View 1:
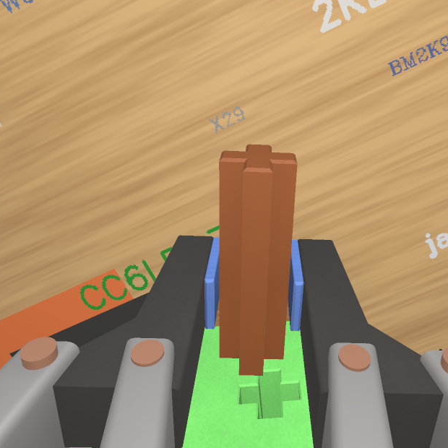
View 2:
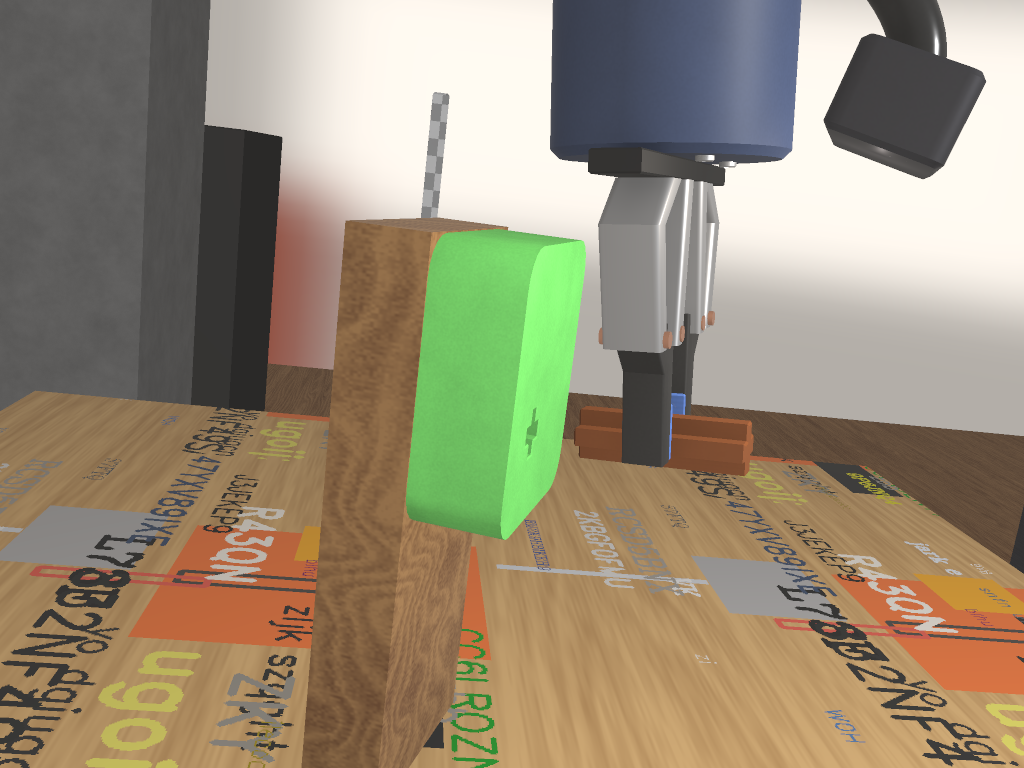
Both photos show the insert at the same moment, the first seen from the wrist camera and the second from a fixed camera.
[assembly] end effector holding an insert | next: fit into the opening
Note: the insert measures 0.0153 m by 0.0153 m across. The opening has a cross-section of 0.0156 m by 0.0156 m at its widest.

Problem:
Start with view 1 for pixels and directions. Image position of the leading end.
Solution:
[251, 351]

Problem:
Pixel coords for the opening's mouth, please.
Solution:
[269, 392]

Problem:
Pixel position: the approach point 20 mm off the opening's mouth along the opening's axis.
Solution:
[262, 325]

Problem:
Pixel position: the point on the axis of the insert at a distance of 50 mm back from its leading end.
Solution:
[258, 160]

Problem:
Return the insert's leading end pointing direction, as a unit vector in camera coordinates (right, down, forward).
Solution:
[-0.04, 0.93, 0.36]

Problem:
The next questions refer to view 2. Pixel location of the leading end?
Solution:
[581, 431]

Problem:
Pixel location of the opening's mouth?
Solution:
[532, 433]

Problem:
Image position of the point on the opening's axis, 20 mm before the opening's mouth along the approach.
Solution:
[595, 444]

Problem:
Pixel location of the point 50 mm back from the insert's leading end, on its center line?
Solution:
[745, 448]

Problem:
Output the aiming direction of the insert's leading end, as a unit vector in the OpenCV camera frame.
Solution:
[-0.92, -0.08, 0.37]

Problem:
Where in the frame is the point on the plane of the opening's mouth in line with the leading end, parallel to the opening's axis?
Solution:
[536, 423]

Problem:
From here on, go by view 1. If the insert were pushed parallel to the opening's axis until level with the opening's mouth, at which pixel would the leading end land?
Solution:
[256, 400]

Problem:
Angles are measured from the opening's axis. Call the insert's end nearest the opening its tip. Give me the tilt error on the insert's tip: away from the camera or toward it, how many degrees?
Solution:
Away from the camera, 7°

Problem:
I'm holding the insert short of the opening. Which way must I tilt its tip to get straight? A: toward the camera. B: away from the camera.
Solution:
A

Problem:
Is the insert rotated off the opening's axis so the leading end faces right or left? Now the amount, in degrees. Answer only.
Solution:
left, 6°

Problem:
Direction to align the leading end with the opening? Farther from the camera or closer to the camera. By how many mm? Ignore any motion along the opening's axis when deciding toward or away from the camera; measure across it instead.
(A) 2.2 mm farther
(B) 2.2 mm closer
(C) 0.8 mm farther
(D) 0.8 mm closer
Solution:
A

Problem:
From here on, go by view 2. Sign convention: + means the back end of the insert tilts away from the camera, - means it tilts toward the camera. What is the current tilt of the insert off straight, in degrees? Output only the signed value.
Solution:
-8

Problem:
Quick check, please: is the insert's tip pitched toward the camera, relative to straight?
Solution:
No
